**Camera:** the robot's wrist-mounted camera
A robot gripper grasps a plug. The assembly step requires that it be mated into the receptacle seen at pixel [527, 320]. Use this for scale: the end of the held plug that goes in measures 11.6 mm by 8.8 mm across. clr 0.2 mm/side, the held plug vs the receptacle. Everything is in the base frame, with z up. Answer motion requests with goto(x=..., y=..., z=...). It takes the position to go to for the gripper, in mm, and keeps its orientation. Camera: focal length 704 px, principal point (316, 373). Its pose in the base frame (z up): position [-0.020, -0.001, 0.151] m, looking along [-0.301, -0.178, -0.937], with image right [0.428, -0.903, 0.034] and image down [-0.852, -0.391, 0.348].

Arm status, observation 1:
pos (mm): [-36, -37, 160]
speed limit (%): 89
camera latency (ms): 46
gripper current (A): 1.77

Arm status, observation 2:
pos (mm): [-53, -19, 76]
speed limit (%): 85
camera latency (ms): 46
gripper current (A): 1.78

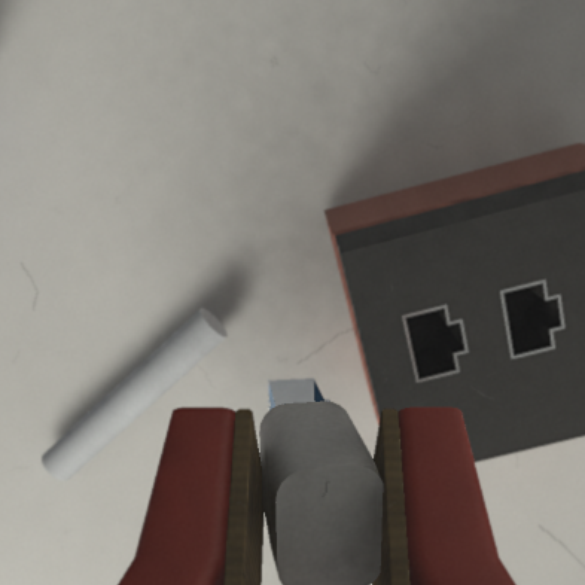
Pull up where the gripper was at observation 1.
[-36, -37, 160]

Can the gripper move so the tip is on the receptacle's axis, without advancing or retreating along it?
goto(x=-28, y=-54, z=76)

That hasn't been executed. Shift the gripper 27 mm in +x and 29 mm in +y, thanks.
goto(x=-26, y=10, z=76)
